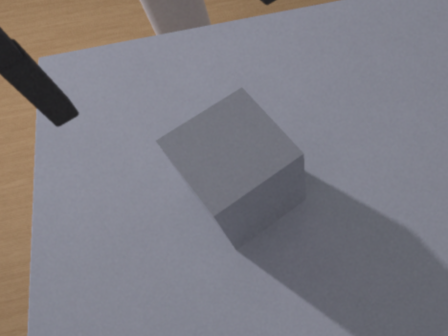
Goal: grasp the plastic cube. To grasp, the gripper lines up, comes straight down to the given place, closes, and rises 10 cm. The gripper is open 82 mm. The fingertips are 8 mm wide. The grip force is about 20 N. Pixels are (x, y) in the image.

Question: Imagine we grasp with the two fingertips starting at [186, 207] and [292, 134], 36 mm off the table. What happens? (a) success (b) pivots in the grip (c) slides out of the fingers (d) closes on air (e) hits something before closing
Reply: a
